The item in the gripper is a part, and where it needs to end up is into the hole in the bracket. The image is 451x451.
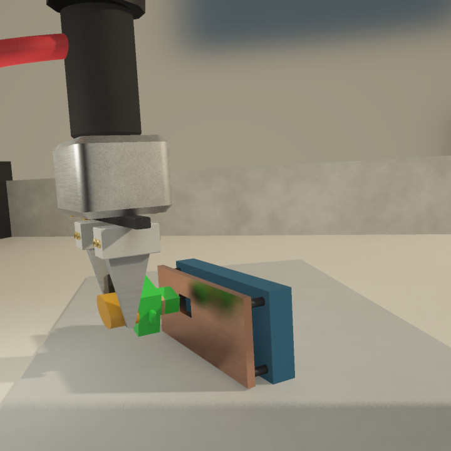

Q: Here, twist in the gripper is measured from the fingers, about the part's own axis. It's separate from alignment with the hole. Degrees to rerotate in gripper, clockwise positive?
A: -16.6°
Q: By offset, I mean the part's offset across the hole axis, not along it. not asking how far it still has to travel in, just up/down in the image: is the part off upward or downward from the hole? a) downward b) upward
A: b
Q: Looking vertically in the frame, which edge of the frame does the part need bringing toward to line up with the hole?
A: The bottom edge
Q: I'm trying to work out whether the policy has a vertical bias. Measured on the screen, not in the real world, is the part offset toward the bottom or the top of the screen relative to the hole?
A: Top
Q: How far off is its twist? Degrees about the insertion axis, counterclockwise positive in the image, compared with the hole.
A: -16.6
